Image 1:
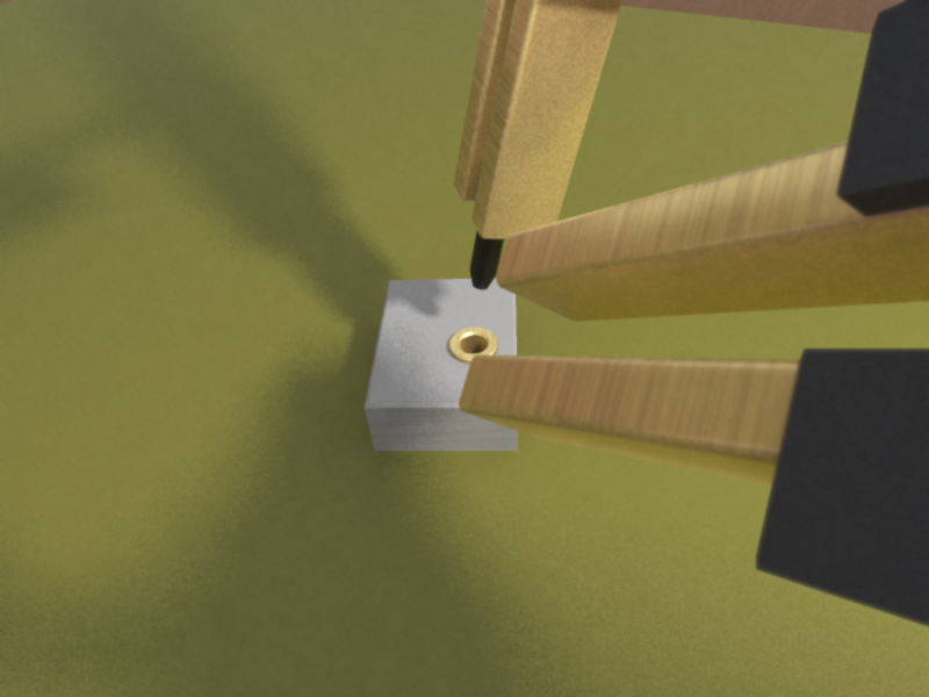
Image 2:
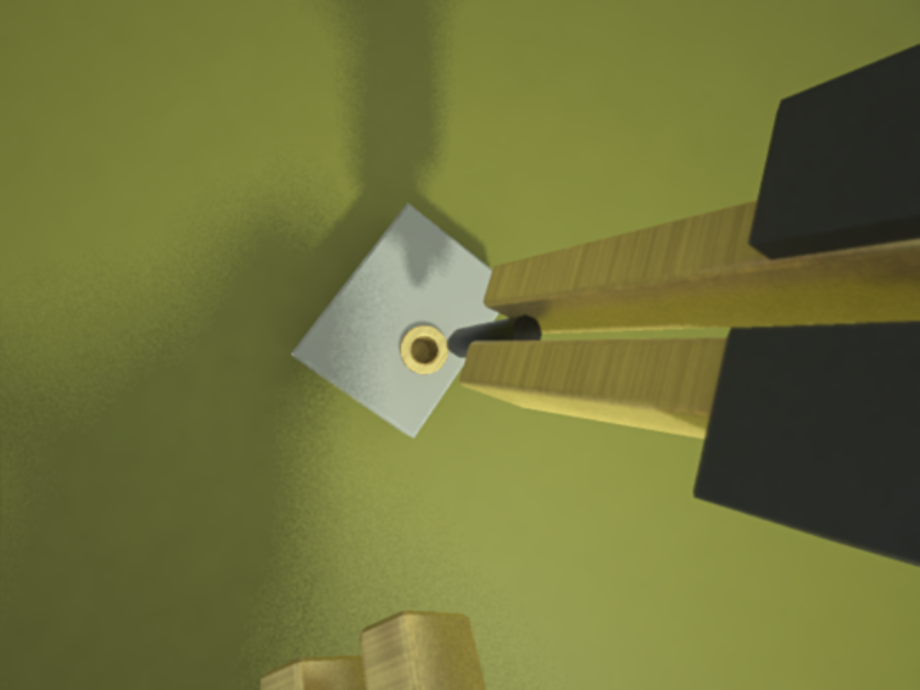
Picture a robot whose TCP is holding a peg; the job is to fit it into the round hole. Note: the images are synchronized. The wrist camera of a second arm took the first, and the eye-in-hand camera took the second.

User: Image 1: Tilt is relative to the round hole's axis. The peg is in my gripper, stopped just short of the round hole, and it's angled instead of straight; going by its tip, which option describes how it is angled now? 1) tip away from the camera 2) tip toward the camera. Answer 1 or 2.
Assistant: 2
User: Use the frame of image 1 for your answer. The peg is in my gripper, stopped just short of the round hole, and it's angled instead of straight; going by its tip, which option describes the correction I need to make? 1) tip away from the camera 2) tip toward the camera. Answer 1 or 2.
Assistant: 1
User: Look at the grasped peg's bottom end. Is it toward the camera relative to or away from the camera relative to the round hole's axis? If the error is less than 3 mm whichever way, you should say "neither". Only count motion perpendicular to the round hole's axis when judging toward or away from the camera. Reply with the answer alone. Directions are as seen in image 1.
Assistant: neither
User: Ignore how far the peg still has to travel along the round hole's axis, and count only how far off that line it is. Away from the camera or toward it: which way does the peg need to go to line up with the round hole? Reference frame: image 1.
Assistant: toward
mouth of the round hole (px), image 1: (473, 342)
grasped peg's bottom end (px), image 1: (480, 285)
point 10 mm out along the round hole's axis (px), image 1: (472, 321)
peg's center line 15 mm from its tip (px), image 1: (488, 245)
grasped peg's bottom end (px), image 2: (453, 344)
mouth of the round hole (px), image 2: (425, 349)
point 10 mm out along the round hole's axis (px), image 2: (431, 347)
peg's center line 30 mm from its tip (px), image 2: (510, 335)
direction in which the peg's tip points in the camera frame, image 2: [-0.52, 0.08, 0.85]
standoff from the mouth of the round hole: 24.2 mm
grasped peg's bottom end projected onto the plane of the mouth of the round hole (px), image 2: (436, 349)
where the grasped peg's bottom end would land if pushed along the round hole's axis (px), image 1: (482, 338)
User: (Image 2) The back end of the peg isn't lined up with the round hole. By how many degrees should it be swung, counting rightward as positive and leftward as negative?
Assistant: -15°
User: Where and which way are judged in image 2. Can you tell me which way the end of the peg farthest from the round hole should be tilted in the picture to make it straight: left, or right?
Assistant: Left
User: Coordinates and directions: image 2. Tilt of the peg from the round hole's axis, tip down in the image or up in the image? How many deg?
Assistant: down, 1°
